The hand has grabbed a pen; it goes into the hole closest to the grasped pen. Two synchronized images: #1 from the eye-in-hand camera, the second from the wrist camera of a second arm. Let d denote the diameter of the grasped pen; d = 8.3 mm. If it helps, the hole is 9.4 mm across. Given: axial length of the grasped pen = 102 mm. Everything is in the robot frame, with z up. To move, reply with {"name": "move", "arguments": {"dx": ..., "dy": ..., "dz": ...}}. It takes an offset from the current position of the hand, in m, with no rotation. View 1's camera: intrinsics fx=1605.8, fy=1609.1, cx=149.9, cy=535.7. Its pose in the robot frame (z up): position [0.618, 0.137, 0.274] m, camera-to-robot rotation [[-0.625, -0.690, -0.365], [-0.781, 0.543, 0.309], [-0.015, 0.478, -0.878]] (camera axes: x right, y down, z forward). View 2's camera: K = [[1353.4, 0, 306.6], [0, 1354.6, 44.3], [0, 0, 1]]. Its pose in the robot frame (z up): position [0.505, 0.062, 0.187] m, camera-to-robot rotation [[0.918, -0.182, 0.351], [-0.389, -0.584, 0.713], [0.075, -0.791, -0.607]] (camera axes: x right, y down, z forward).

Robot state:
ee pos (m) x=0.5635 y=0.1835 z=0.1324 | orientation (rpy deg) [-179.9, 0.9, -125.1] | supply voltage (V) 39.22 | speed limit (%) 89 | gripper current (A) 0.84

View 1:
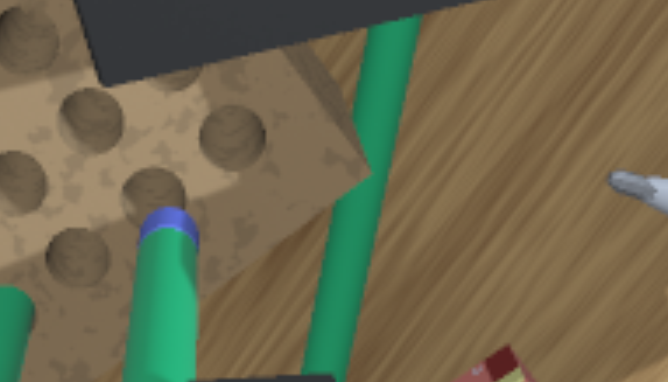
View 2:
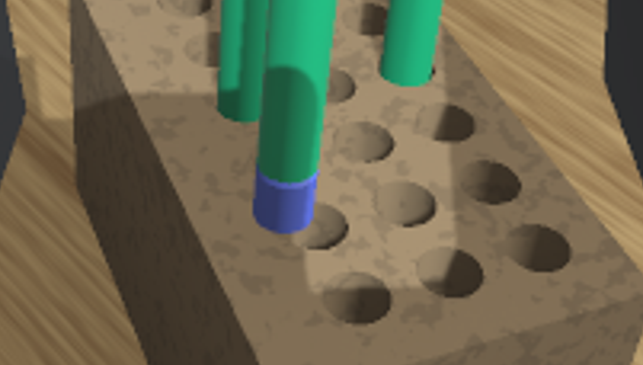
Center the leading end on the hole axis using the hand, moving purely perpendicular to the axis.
{"name": "move", "arguments": {"dx": 0.0047, "dy": -0.0009, "dz": 0.0000}}

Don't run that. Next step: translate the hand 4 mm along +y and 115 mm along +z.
{"name": "move", "arguments": {"dx": 0.0000, "dy": 0.0040, "dz": 0.1150}}
